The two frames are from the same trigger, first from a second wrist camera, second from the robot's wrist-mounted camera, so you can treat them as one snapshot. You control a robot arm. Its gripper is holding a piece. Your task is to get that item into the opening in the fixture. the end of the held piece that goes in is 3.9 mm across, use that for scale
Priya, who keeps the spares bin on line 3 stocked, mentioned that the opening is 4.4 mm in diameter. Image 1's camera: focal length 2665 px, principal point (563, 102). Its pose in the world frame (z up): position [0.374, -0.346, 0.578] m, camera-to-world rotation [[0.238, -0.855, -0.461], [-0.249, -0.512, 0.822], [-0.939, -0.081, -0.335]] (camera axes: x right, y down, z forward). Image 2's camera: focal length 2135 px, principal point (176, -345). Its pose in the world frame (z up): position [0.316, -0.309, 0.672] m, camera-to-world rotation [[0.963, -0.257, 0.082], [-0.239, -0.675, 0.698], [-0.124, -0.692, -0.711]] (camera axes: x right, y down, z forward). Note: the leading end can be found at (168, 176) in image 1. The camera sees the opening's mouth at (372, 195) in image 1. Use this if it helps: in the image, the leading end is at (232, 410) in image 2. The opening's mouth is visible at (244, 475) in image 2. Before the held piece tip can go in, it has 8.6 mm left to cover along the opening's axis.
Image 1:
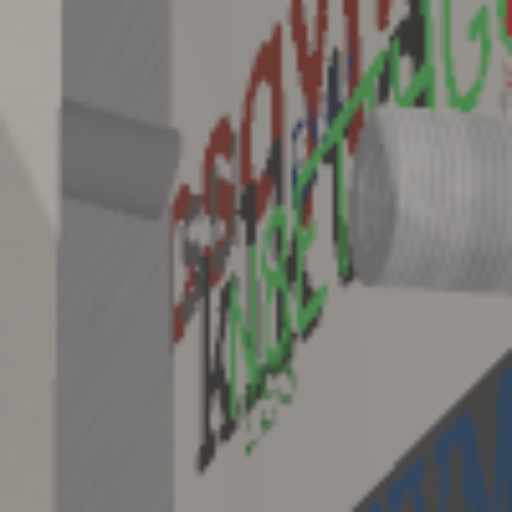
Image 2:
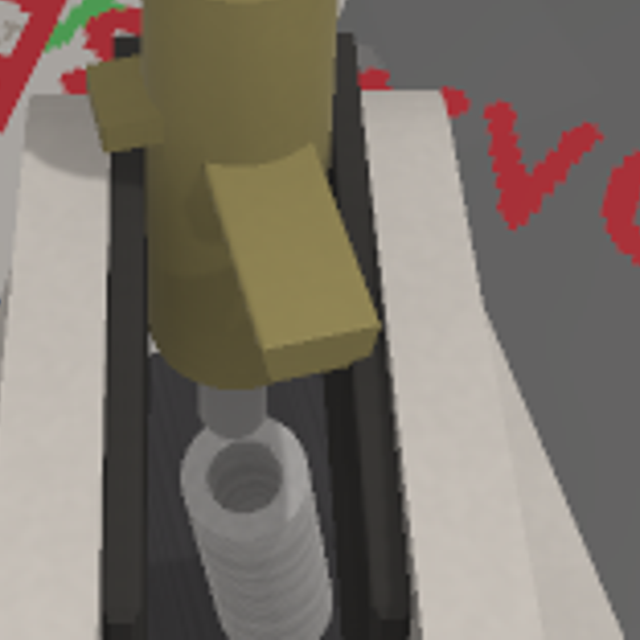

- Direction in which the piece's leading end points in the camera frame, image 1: [0.92, 0.27, 0.29]
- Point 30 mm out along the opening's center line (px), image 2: (182, 220)
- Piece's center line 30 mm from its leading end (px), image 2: (238, 40)
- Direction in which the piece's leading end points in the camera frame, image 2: [0.01, 0.80, 0.60]
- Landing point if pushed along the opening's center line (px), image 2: (248, 474)
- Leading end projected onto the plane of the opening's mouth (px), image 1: (373, 191)
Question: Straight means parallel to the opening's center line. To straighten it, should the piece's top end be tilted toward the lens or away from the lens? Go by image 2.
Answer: Toward the lens, 8 degrees.
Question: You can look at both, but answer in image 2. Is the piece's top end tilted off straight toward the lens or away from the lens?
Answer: Away from the lens, 8 degrees.
